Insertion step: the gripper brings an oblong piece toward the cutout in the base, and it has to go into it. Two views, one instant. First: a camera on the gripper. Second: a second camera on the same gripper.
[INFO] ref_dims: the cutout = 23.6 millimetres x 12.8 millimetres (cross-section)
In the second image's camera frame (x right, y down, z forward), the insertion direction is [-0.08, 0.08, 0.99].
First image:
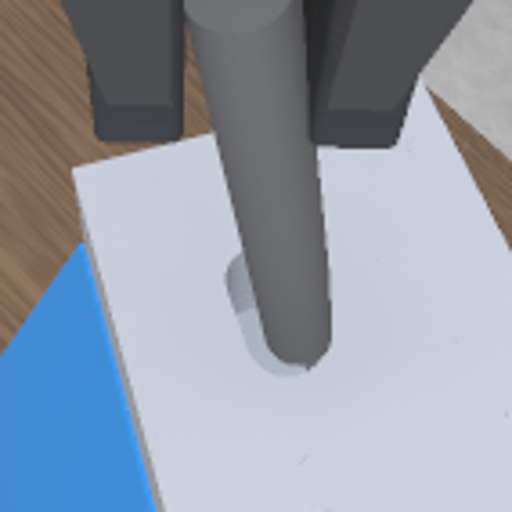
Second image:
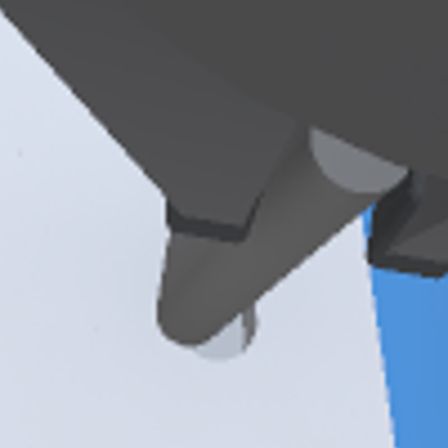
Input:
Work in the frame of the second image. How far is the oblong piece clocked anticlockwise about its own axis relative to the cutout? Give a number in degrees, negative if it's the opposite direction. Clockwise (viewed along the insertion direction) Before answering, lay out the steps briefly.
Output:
Across its tip, its midline runs from (161, 274) to (226, 288)
Matched to the cutout, that would run from (161, 284) to (226, 278)
So it's rolled about 18° clockwise
=> -18

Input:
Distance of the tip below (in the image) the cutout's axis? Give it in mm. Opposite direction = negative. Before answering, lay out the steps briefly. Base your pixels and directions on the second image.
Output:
Tip at (194, 281), cutout at (213, 289)
Gap along the axis ≈ 3.9 mm
Pushed straight in, it lands at (193, 285)
Its miss has a component of 4.7 px toward the top of the picture
Scale that way ≈ 6.04 px/mm
Offset = 4.7 / 6.04 = 0.8 mm
=> -0.8

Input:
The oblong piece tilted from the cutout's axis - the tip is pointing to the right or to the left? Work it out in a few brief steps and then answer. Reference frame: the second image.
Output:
Tip at (194, 281)
50 mm back along its center line: (267, 201)
If it were straight, that would be at (214, 224)
The difference has a component of 53.3 px to the right
At about 7.81 px/mm, that's 53.3 / 7.81 = 6.8 mm
Its back end leans asin(6.8 / 50) = 8° that way, so its tip points to the left
=> Left

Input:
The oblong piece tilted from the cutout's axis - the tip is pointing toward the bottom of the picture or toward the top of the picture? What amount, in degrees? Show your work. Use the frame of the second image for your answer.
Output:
Tip at (194, 281)
50 mm back along its center line: (267, 201)
If it were straight, that would be at (214, 224)
The difference has a component of 23.7 px toward the top of the picture
At about 7.74 px/mm, that's 23.7 / 7.74 = 3.1 mm
Its back end leans asin(3.1 / 50) = 4° that way, so its tip points toward the bottom of the picture
=> Down, 4 degrees

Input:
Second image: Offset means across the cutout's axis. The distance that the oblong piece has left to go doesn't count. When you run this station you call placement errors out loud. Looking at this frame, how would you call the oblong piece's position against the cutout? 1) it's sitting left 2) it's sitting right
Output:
1

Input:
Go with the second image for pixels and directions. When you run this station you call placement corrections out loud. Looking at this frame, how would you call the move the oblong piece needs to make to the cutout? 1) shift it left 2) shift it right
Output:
2
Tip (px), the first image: (297, 299)
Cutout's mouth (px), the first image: (274, 309)
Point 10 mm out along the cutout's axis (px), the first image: (277, 281)
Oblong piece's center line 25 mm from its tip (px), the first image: (286, 236)
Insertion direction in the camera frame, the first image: [0.05, 0.60, 0.80]
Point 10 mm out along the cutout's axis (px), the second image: (217, 281)
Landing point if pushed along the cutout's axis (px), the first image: (295, 310)
